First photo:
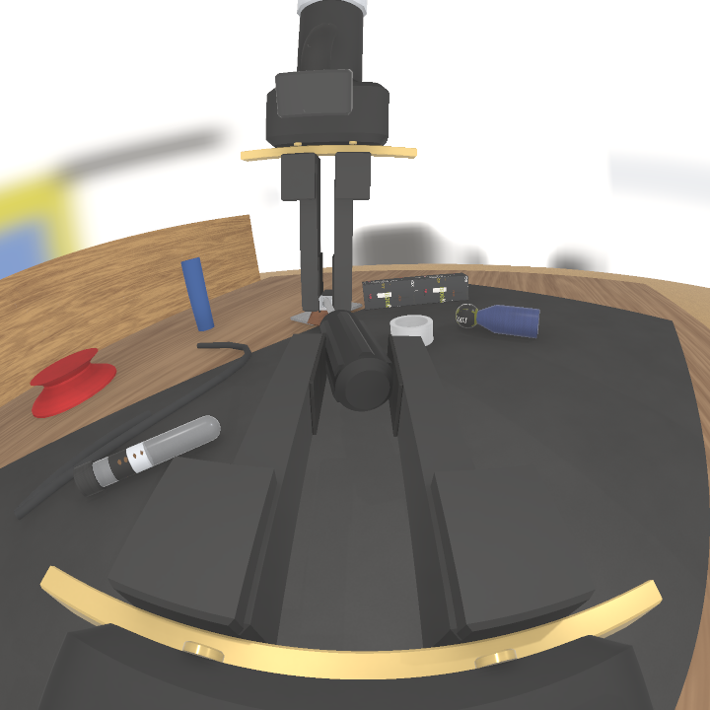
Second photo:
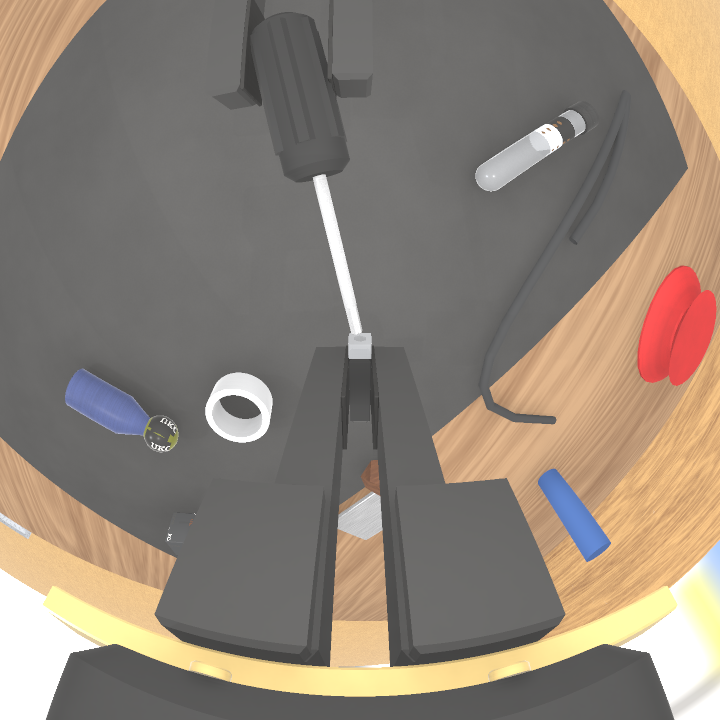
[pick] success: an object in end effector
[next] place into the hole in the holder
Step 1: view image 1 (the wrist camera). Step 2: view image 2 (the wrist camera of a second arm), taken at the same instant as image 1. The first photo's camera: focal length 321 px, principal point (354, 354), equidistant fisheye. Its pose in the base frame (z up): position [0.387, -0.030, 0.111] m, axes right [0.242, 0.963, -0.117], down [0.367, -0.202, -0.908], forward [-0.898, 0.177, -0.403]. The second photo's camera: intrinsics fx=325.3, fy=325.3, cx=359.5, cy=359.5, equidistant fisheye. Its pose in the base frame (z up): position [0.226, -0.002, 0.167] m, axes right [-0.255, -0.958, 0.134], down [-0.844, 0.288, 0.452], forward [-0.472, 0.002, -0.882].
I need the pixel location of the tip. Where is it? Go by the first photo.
(326, 300)

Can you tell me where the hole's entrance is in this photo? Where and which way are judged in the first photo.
(325, 303)

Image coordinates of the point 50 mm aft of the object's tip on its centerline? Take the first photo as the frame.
(337, 324)

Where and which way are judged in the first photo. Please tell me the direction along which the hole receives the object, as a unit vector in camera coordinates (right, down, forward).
[0.01, -0.34, 0.94]

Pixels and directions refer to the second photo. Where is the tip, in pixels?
(357, 332)

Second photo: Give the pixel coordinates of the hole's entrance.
(360, 338)

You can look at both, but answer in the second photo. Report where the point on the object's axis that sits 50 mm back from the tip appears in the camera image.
(322, 190)

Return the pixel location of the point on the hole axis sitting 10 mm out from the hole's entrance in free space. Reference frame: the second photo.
(360, 313)

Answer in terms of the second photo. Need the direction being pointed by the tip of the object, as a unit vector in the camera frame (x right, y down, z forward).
[0.22, 0.88, 0.43]

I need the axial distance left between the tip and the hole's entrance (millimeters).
3.9 mm

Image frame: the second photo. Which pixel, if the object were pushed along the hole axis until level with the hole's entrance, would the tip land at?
(357, 342)

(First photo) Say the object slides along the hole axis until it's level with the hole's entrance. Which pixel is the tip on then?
(326, 299)

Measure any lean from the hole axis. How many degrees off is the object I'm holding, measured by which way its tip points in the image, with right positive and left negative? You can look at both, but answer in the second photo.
12°

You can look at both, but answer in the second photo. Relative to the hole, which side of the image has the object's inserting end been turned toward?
Right

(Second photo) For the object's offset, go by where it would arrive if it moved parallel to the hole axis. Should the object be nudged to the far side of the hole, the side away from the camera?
Yes

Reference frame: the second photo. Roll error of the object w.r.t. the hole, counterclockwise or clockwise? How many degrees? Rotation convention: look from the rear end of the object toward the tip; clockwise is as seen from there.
Can't tell exactly from this view: probably between 15 degrees clockwise and 24 degrees counterclockwise. A closer look or another angle would help.

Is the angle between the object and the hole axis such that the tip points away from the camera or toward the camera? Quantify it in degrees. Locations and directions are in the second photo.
toward, 5 degrees

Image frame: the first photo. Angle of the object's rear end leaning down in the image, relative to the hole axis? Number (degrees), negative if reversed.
5
